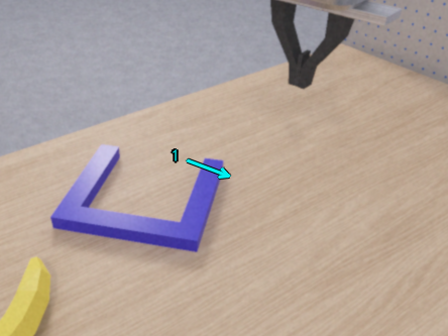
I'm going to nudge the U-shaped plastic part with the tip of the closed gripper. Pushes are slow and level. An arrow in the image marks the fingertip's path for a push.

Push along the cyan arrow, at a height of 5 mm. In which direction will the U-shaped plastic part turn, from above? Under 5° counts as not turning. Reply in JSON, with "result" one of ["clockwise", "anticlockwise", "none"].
{"result": "clockwise"}
